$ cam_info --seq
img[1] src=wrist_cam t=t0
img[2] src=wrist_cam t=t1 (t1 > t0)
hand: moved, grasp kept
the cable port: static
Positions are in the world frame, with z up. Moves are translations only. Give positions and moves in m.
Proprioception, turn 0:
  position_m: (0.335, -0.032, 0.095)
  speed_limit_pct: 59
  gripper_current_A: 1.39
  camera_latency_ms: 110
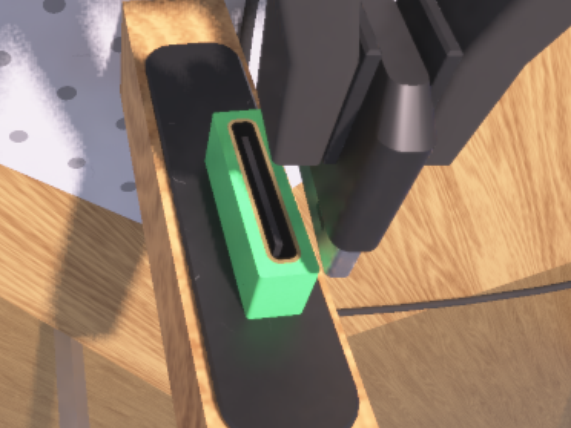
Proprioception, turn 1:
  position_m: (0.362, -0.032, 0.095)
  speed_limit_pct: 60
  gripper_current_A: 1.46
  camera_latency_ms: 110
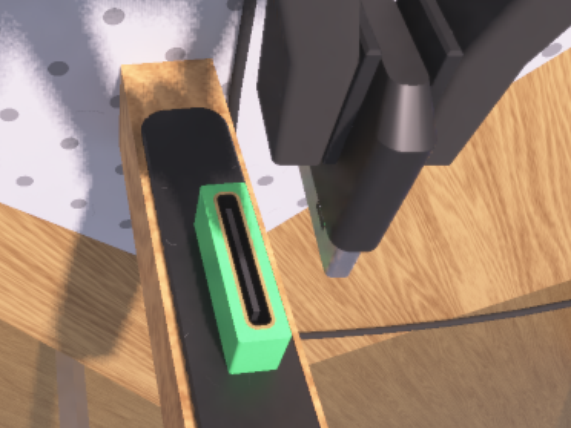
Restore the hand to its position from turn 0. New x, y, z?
(0.335, -0.032, 0.095)
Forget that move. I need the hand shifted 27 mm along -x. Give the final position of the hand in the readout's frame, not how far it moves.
(0.335, -0.032, 0.095)
